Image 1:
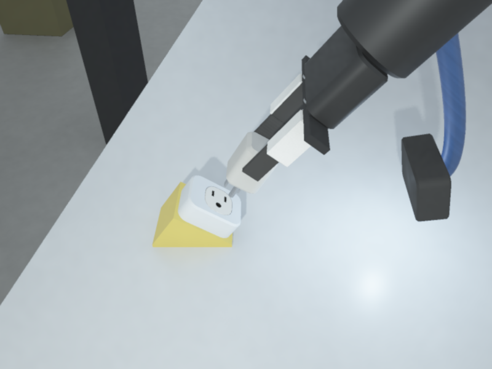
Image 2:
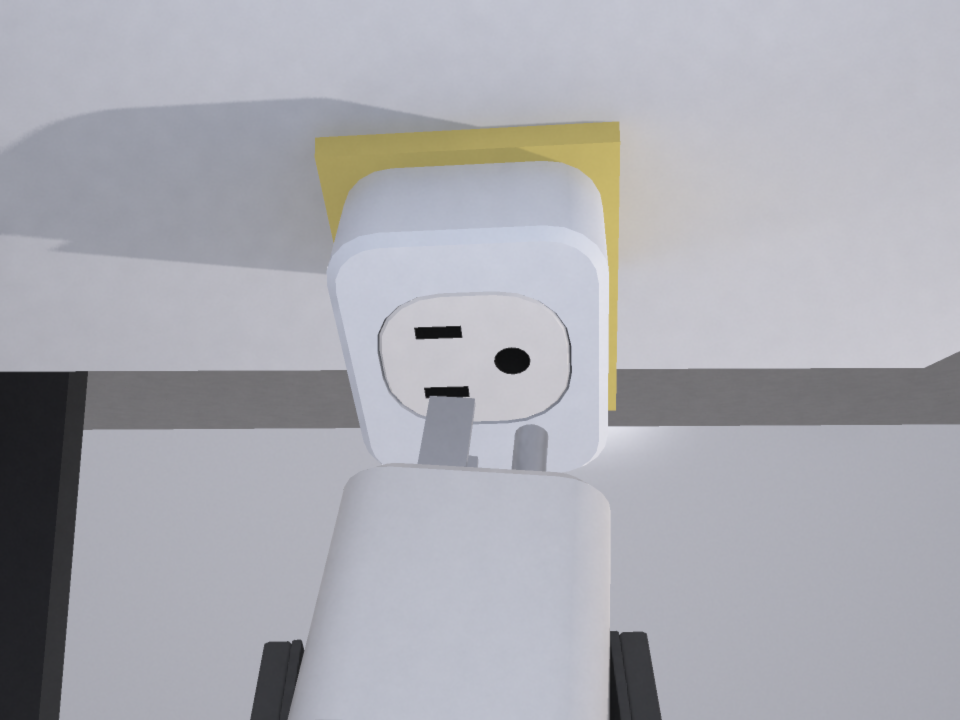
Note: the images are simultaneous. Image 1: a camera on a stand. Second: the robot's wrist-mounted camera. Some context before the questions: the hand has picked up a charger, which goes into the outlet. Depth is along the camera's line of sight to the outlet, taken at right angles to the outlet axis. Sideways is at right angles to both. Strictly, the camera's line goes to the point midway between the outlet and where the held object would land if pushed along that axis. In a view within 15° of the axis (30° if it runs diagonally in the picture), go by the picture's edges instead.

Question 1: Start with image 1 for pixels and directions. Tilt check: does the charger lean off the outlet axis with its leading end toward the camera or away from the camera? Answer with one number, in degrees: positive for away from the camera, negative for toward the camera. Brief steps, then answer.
If it were straight, the charger would be seen about 55° from end-on
It's seen about 57° from end-on
Its tail end leans 57 - 55 = 2° away from the camera, so its leading end points toward the camera
Answer: -2

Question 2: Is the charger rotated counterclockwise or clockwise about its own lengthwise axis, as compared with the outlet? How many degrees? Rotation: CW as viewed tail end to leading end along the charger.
Clockwise, 3°

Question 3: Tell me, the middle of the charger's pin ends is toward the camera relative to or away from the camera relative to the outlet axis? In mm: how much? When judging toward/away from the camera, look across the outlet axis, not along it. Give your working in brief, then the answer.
Image 1: leading end at [230, 191], outlet at [218, 200]
Image 2: leading end at [490, 430], outlet at [475, 362]
Let g be the gap along the axis, d the offset away from image 1's camera, and s the offset to the right in image 1
s ≈ 3.0 mm
In image 1 it looks 12.1 mm out along the axis: 0.8 g + 0.6 d = 12.1
In image 2 it looks 2.9 mm across the axis (right is positive): -0.96 d + 0.28 s = 2.9
Solving: g = 16.7 mm, d = -2.1 mm
Answer: Toward, 2.1 mm

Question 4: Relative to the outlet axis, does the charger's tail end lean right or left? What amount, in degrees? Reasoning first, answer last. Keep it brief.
Leading end at [230, 191]
50 mm back along its center line: [262, 148]
If it were straight, that would be at [265, 152]
The difference has a component of 4.9 px left
At about 1.28 px/mm, that's 4.9 / 1.28 = 3.8 mm
Its tail end leans asin(3.8 / 50) = 4° that way, so its leading end points right
Answer: Left, 4°

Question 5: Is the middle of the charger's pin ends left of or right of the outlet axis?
Right

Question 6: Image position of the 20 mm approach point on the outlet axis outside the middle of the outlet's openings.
[231, 186]

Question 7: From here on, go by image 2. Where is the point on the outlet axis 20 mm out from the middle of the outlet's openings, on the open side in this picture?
[468, 456]

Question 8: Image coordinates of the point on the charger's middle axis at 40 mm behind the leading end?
[459, 696]

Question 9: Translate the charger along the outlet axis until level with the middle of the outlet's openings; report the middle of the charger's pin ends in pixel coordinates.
[494, 352]

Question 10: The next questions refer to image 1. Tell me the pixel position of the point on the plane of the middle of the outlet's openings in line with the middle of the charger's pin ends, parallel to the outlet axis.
[220, 203]

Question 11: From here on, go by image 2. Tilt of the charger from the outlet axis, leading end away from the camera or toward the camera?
Toward

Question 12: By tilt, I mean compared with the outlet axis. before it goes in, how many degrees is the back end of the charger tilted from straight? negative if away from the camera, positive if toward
-4°
